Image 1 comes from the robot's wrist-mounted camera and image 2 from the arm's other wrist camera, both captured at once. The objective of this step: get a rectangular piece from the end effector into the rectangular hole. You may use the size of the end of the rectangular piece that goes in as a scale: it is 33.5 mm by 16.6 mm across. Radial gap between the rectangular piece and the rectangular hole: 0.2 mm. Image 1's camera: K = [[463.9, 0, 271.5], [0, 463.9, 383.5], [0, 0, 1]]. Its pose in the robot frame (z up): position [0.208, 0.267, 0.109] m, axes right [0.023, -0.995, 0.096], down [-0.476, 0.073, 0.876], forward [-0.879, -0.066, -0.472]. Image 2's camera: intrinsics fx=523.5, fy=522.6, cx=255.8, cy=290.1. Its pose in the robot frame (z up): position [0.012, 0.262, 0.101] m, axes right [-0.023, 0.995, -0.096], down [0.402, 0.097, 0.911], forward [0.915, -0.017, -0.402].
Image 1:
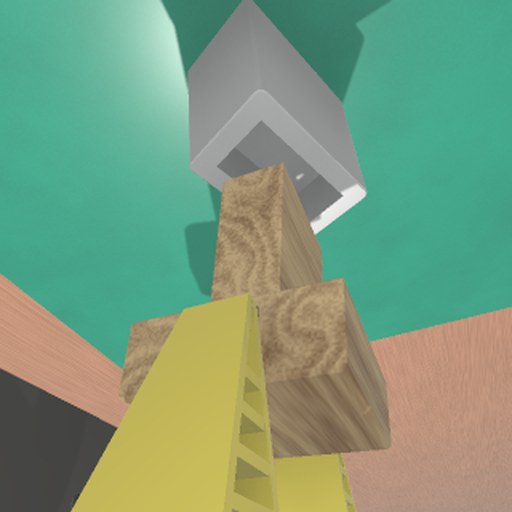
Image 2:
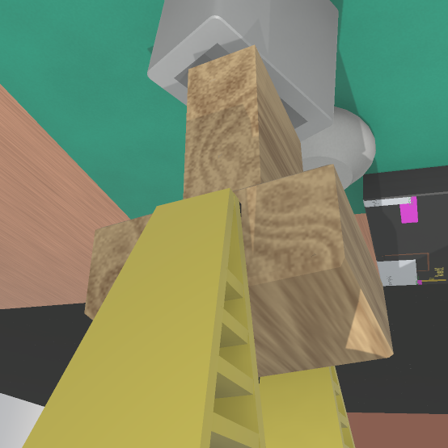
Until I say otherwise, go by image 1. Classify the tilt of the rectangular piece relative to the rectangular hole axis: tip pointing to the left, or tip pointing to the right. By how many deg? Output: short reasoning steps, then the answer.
Tip at (276, 218)
50 mm back along its center line: (271, 377)
If it were straight, that would be at (298, 371)
The difference has a component of 28.1 px to the left
At about 4.27 px/mm, that's 28.1 / 4.27 = 6.6 mm
Its tail end leans asin(6.6 / 50) = 8° that way, so its tip points to the right
So: 8° right
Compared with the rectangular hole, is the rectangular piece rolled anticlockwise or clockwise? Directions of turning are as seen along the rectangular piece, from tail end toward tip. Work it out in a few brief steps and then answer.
Across its tip, its midline runs from (249, 226) to (304, 211)
Matched to the rectangular hole, that would run from (256, 233) to (298, 203)
So it's rolled about 22° clockwise
So: Clockwise
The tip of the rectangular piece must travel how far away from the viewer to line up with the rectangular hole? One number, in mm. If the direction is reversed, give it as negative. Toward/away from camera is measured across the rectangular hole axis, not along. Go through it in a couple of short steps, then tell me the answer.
Image 1: tip at (276, 218), rectangular hole at (282, 181)
Image 2: tip at (249, 108), rectangular hole at (243, 100)
Let g be the gap along the axis, d the offset away from image 1's camera, and s the offset to the right in image 1
s ≈ -3.3 mm
In image 1 it looks 9.1 mm out along the axis: 0.63 g + 0.78 d + 0.01 s = 9.1
In image 2 it looks 1.7 mm out along the axis: 0.73 g - 0.66 d + 0.18 s = 1.7
Solving: g = 7.9 mm, d = 5.3 mm
So: -5.3
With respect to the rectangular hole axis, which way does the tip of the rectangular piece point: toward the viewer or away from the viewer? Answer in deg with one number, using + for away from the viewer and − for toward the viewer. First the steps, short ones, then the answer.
Tip at (276, 218)
50 mm back along its center line: (271, 377)
If it were straight, that would be at (298, 371)
The difference has a component of 3.6 px away from the viewer
At about 2.09 px/mm, that's 3.6 / 2.09 = 1.7 mm
Its tail end leans asin(1.7 / 50) = 2° that way, so its tip points toward the viewer
So: -2
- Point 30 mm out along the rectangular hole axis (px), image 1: (295, 262)
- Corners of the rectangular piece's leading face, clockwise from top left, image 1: (223, 181), (283, 162), (321, 250), (271, 262)
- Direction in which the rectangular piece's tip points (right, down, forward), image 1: [0.03, -0.90, 0.43]
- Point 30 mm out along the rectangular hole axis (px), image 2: (230, 193)
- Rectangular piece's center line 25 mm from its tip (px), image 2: (251, 188)
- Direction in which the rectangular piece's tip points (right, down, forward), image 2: [-0.03, -0.89, 0.45]
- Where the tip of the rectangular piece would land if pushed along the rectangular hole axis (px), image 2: (252, 85)
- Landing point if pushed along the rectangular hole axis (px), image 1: (273, 199)
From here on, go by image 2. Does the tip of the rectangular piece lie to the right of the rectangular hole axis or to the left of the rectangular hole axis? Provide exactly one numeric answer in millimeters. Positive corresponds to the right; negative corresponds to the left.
1.8
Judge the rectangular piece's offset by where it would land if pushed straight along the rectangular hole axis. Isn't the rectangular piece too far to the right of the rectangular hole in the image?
Yes
